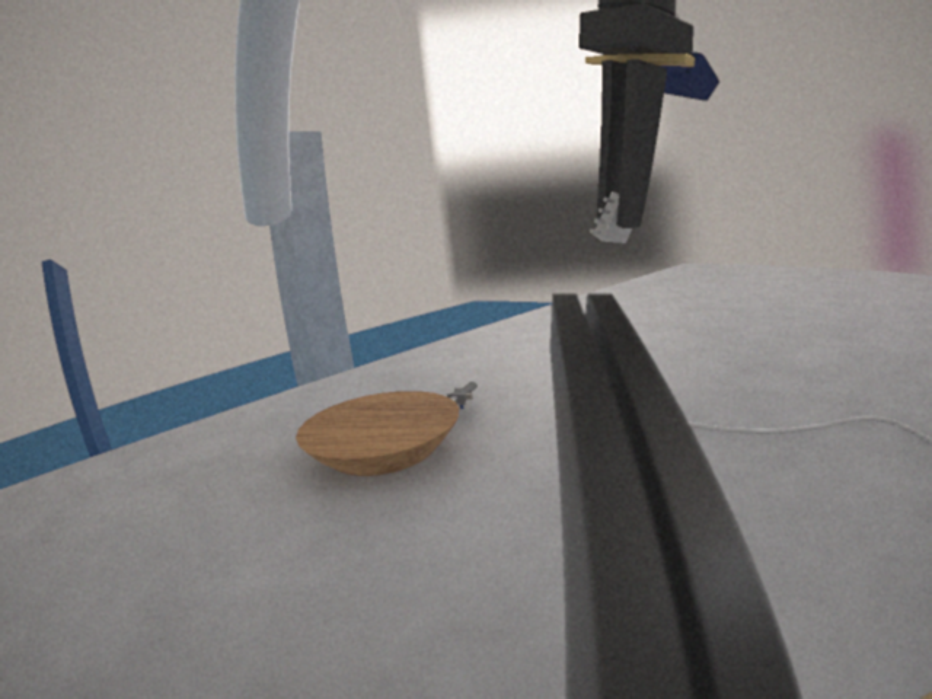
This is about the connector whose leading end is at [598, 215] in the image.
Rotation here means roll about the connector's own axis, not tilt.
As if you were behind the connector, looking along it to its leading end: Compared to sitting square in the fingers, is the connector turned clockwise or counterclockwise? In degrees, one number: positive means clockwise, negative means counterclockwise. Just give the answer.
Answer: -13
